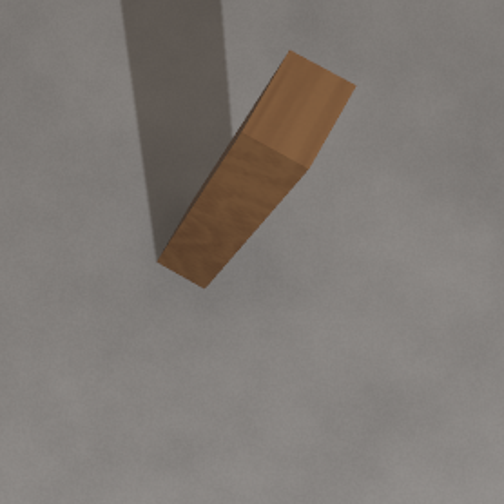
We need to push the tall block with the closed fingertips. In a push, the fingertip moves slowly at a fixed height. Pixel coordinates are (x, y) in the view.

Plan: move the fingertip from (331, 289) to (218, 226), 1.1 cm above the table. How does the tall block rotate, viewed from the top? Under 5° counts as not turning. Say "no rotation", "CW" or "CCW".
CCW
